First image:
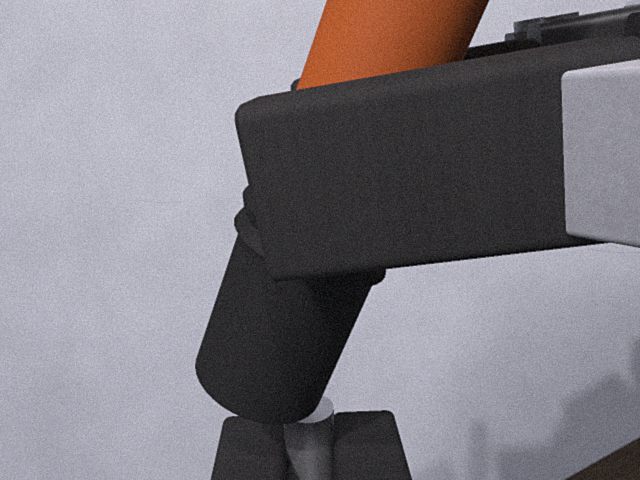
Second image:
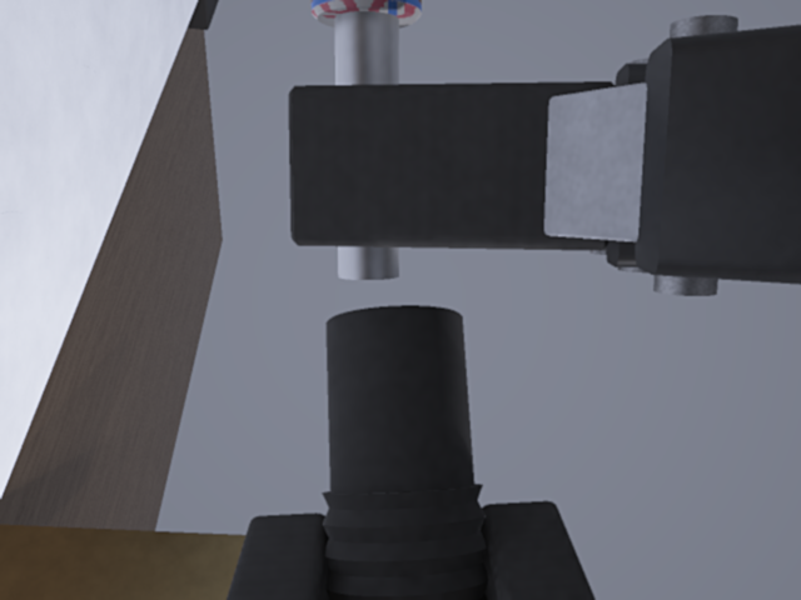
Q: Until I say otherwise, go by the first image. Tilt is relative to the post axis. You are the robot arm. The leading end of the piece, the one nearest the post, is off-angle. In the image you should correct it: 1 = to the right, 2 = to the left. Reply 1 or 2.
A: 1

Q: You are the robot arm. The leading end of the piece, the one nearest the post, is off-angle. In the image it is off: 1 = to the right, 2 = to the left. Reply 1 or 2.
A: 2

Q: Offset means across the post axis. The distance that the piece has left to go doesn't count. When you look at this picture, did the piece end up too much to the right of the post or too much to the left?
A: left

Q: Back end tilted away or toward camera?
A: toward

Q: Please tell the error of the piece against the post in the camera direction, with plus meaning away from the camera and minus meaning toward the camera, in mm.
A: -1.8 mm

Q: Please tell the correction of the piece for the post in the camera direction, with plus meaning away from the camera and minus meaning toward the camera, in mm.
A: +1.8 mm

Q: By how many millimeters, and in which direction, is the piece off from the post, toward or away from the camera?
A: 1.8 mm toward the camera
